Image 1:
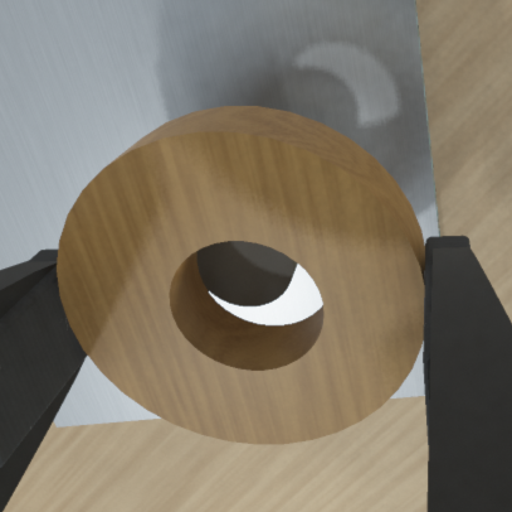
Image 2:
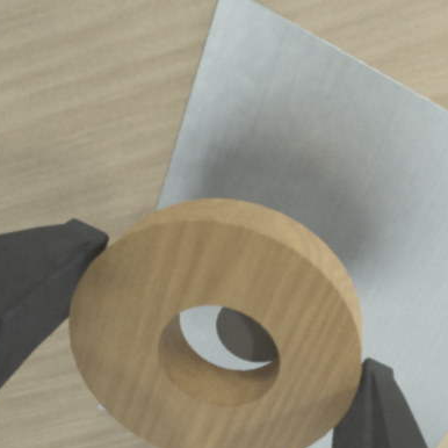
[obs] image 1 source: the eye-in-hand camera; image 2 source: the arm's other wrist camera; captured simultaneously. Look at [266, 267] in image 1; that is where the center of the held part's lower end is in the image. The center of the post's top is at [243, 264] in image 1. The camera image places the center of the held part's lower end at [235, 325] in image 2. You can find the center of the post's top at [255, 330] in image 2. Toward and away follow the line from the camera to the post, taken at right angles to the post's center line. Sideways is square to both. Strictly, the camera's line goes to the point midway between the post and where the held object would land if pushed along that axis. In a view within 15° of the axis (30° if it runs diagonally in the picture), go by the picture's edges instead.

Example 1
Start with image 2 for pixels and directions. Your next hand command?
Shift the held part 4 mm right. Then guide it straight on.
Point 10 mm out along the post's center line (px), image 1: [227, 294]
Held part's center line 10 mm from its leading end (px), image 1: [252, 298]
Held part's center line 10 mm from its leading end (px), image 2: [223, 350]
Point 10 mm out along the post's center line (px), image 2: [246, 354]
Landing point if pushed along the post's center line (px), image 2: [236, 321]
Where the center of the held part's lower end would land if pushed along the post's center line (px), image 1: [268, 263]

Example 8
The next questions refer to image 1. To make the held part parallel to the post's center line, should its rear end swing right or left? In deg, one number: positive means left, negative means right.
0.0
